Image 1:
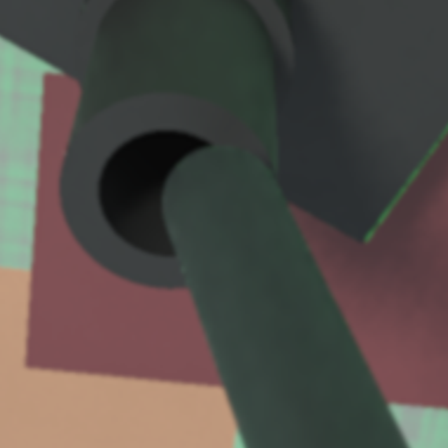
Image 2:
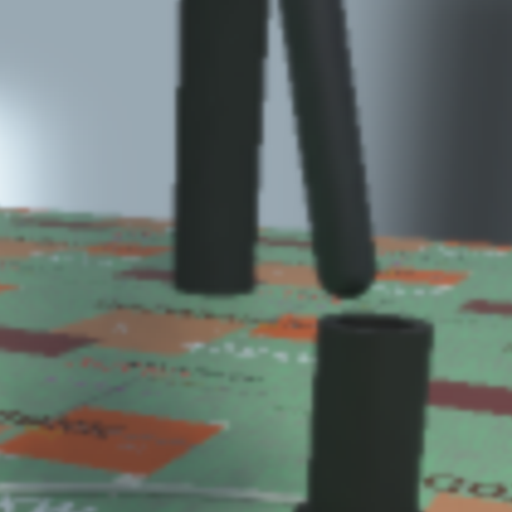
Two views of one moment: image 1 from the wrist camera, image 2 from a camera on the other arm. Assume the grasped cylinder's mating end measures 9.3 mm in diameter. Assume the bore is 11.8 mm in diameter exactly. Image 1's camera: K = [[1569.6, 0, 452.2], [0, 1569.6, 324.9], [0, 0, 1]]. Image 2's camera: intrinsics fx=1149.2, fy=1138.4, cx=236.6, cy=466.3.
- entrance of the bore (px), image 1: (169, 194)
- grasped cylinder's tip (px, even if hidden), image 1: (211, 180)
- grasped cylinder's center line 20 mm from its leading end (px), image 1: (262, 300)
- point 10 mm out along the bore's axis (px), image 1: (163, 248)
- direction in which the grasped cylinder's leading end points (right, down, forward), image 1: [-0.30, -0.50, 0.81]
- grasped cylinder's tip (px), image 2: (350, 299)
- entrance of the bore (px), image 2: (375, 322)
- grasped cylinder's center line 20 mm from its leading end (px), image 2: (332, 164)
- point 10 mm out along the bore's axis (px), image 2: (380, 257)
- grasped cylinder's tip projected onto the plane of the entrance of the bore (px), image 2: (348, 324)
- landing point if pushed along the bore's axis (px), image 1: (213, 160)
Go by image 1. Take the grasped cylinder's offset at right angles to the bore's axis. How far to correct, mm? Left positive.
3.3 mm
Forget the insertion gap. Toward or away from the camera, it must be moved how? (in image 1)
Away from the camera
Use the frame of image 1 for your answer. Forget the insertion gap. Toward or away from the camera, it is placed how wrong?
Too much toward the camera
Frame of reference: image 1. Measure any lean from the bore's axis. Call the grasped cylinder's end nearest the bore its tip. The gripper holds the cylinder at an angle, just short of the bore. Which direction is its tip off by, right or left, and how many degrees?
Left, 12 degrees
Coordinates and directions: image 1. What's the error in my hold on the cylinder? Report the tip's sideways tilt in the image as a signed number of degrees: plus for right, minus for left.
-12°
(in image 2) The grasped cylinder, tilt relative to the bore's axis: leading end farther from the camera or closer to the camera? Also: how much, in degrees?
2° closer
